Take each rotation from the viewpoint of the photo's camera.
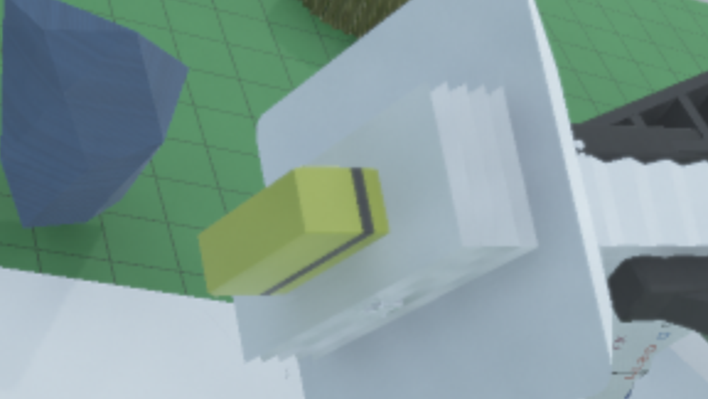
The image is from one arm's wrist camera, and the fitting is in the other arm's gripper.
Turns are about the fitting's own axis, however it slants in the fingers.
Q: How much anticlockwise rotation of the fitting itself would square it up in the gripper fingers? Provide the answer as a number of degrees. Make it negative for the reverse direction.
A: 22.0
